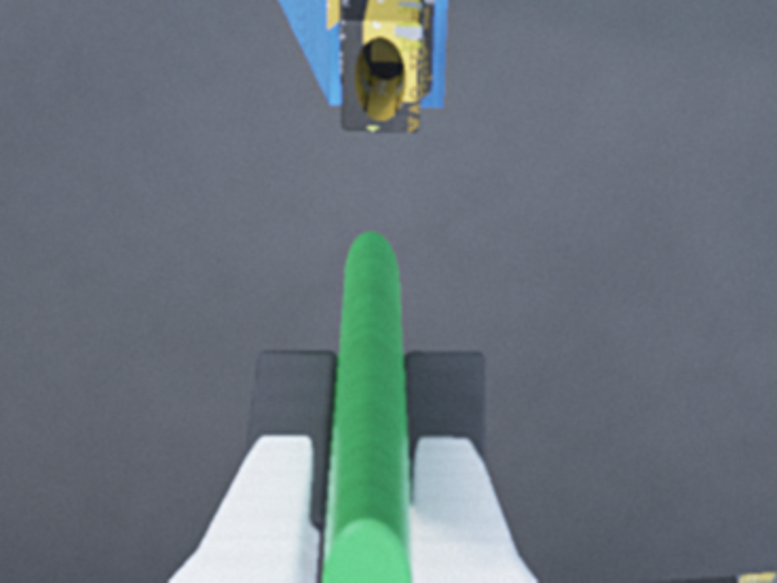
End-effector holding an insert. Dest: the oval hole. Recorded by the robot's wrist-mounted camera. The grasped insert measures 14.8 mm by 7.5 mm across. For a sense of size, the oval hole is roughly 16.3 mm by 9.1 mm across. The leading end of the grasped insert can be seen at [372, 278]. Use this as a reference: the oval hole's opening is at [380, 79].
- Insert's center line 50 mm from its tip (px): [369, 550]
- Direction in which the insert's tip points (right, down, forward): [-0.07, -0.27, 0.96]
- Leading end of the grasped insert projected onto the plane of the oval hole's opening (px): [389, 139]
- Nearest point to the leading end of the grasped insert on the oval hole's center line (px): [360, 207]
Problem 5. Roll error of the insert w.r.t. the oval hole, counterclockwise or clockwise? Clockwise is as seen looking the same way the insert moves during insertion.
Counterclockwise
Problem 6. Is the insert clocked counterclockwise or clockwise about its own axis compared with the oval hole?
Counterclockwise
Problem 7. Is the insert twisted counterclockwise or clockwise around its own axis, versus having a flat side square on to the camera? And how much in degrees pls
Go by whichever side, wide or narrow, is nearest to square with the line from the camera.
Counterclockwise, 3.3 degrees
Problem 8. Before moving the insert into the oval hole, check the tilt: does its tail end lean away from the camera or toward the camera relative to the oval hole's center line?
Toward
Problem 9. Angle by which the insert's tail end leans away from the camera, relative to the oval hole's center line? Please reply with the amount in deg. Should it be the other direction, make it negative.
-10.8
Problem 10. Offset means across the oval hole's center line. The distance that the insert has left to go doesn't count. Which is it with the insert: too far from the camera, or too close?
Too far from the camera, 11.5 mm.
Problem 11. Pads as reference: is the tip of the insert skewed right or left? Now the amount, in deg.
Left, 6.0 degrees
